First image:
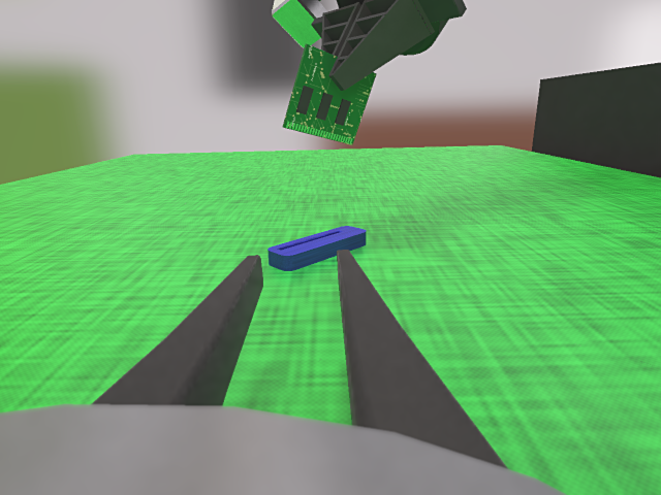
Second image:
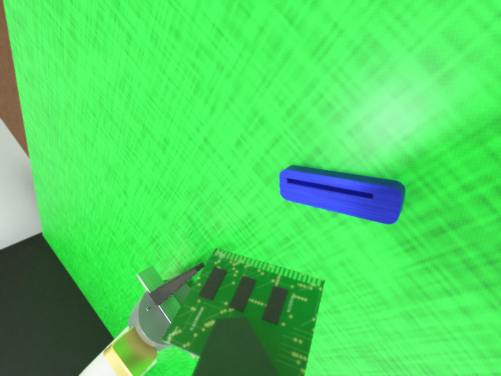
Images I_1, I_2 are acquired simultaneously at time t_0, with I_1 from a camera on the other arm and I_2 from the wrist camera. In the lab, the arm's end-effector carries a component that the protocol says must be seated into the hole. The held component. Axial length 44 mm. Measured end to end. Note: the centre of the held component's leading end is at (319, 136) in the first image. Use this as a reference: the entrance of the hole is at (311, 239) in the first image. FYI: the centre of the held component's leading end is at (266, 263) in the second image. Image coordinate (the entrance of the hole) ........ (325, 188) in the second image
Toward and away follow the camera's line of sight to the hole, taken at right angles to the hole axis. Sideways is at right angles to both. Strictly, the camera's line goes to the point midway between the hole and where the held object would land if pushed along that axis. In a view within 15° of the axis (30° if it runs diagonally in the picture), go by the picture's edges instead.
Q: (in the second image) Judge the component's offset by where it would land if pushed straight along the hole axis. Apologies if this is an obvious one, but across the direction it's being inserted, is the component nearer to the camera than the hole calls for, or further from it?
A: further

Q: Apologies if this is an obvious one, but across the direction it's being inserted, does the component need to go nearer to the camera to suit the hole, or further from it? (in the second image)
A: nearer

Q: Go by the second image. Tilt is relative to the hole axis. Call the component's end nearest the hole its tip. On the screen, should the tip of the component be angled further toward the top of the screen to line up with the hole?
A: No

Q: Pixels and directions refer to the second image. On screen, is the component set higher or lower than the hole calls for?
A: lower

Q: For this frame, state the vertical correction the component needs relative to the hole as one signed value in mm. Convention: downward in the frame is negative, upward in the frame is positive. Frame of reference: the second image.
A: +6.5 mm

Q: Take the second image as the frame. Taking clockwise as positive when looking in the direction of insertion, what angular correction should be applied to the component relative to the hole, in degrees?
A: -8°

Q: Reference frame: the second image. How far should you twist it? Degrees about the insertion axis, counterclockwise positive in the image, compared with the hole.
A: +8
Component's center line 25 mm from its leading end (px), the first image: (332, 94)
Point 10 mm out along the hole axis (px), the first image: (311, 224)
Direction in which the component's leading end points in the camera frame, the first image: [-0.31, 0.89, 0.33]
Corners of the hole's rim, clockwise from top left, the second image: (287, 178), (372, 194), (371, 199), (287, 182)
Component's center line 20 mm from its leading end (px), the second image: (249, 303)
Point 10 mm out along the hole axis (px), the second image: (318, 194)
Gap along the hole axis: 66.0 mm
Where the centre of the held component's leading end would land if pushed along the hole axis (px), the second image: (325, 203)
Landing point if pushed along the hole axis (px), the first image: (322, 242)

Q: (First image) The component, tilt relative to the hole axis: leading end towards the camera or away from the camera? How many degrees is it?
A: Away, 3 deg

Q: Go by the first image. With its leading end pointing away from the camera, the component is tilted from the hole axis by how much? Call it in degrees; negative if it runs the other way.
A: 3
